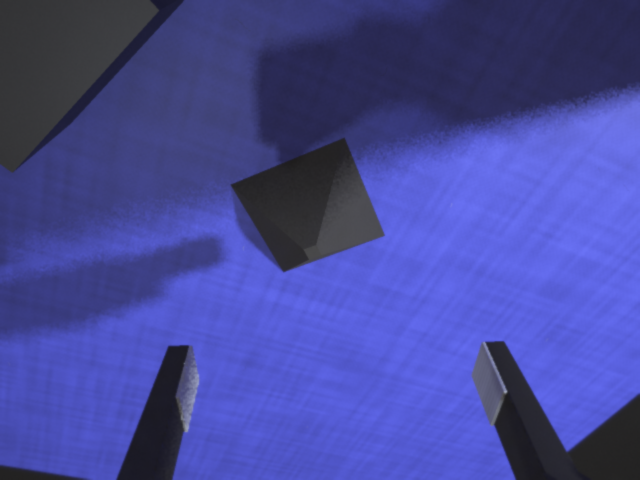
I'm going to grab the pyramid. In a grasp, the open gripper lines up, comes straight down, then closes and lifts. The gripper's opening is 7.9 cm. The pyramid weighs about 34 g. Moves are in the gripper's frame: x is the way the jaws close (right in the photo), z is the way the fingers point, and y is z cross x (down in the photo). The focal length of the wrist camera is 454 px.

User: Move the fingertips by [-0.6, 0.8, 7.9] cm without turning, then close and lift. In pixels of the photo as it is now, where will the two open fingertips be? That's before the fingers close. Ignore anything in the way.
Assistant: [218, 230] and [400, 230]

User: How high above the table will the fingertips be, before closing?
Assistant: 1.9 cm

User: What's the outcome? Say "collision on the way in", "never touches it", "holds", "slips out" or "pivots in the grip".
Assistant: slips out

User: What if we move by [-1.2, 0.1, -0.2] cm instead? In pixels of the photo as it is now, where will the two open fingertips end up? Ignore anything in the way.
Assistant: [149, 371] and [435, 367]

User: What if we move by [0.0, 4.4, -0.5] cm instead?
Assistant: [211, 466] and [452, 461]

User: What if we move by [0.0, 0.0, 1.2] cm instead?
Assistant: [203, 330] and [463, 327]

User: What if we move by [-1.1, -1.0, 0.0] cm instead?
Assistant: [150, 337] and [445, 334]

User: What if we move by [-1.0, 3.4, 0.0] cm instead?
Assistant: [177, 435] and [422, 430]

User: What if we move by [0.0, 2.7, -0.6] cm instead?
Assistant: [204, 438] and [463, 433]

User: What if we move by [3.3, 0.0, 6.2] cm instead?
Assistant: [310, 238] and [507, 237]

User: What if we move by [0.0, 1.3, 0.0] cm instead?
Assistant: [202, 392] and [466, 388]
